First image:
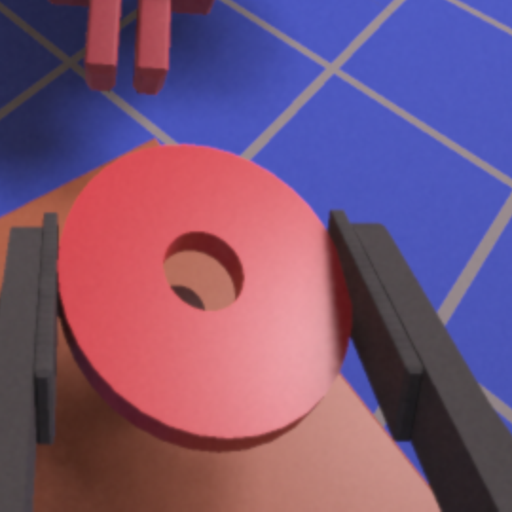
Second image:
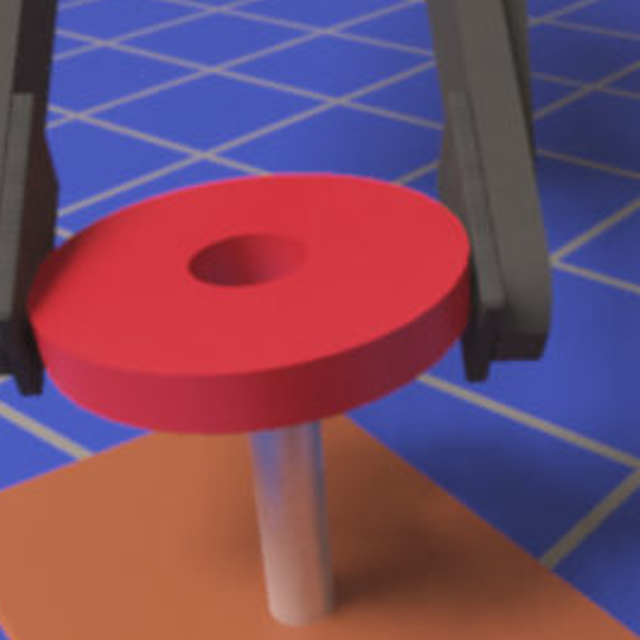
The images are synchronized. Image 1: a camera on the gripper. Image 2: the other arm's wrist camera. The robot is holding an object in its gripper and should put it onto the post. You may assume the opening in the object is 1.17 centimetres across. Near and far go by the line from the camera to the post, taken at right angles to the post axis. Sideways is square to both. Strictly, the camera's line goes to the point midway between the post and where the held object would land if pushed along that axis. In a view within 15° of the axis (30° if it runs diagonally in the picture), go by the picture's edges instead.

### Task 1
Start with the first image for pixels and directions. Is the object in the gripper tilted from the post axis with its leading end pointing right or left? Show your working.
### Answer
Leading end at (195,288)
10 mm back along its center line: (209,256)
If it were straight, that would be at (205,256)
The difference has a component of 3.7 px right
At about 7.44 px/mm, that's 3.7 / 7.44 = 0.5 mm
Its upper end leans asin(0.5 / 10) = 3° that way, so its leading end points left
Answer: Left
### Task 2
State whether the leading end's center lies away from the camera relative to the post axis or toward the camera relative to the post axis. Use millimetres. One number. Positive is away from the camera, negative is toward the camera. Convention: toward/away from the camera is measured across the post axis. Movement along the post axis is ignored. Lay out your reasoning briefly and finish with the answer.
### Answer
The first image: leading end at (195,288), post at (179,310)
The second image: leading end at (257,316), post at (279,380)
Let g be the gap along the axis, d the offset away from the first image's camera, and s the offset to the right in the first image
s ≈ 1.4 mm
In the first image it looks 3.6 mm out along the axis: 0.42 g + 0.91 d - 0.01 s = 3.6
In the second image it looks 6.3 mm out along the axis: 0.86 g - 0.47 d + 0.2 s = 6.3
Solving: g = 7.3 mm, d = 0.6 mm
Answer: 0.6
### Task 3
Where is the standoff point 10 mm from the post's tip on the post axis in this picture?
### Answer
(188,280)
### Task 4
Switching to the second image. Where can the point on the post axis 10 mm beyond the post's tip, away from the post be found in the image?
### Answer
(270,290)
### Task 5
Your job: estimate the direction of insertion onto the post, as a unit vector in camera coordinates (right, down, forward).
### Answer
[0.03, 0.75, 0.66]
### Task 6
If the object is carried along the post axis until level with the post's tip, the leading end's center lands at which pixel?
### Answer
(265,381)
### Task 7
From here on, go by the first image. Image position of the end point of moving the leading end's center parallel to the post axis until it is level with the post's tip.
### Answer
(189,310)
